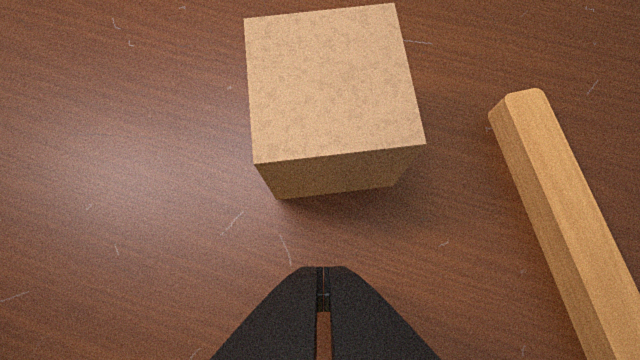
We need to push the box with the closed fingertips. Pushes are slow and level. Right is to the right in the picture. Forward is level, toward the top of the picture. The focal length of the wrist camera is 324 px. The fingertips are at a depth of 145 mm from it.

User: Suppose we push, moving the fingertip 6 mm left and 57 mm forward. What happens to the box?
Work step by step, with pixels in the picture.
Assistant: The push goes from [323, 274] to [310, 155].
In the picture, it goes mostly up.
The center of mass is at [328, 113]. Projected to the push's height, it's at [327, 121].
The push's line passes left of the center of mass.
Pushing up, left of the center of mass, turns it clockwise.
Answer: It slides, and turns clockwise by about 10° (seen from above).

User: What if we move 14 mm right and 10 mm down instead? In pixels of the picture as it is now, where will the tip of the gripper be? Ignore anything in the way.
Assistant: [351, 274]
